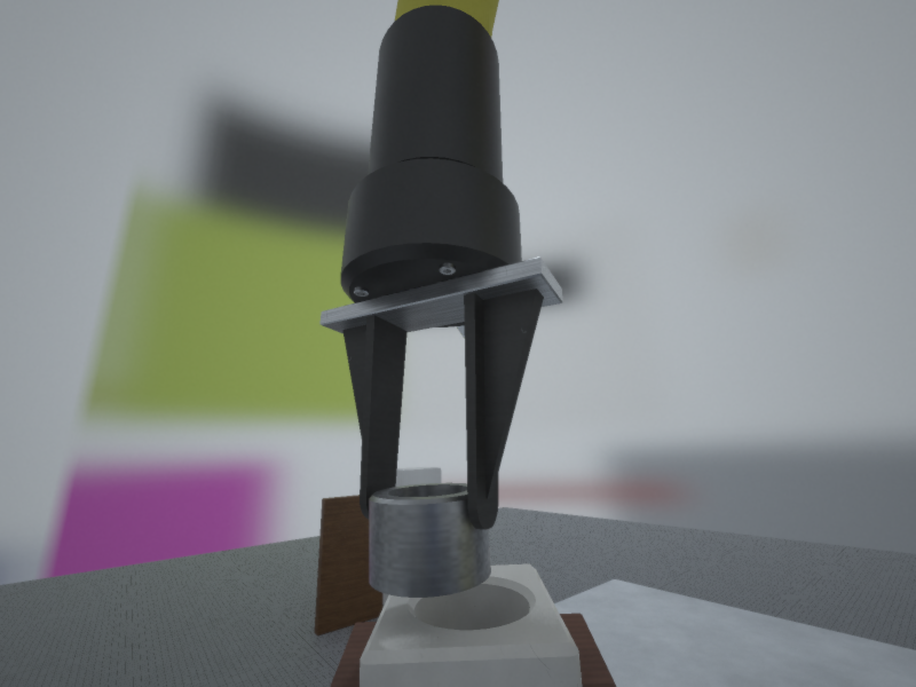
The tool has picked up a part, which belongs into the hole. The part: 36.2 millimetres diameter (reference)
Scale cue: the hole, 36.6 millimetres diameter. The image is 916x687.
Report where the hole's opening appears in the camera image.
(471, 598)
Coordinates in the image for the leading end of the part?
(430, 572)
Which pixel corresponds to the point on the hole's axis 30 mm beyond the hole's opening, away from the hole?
(467, 499)
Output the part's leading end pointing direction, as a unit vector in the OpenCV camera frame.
[0.05, 0.97, -0.22]
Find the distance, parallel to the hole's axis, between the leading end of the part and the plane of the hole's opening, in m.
0.011 m
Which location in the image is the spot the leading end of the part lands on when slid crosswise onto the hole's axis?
(469, 559)
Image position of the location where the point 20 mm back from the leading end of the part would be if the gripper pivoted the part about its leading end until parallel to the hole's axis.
(429, 501)
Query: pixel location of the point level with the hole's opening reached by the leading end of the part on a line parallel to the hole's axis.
(431, 615)
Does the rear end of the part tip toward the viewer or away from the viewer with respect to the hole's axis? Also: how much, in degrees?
0 degrees
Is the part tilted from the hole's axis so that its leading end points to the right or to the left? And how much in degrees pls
0 degrees
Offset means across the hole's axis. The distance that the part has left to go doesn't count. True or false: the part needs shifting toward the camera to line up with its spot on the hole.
False
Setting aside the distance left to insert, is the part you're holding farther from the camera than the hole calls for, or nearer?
Nearer
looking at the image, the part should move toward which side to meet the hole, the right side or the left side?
the right side
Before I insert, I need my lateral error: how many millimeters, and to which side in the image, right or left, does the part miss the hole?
12 mm, left
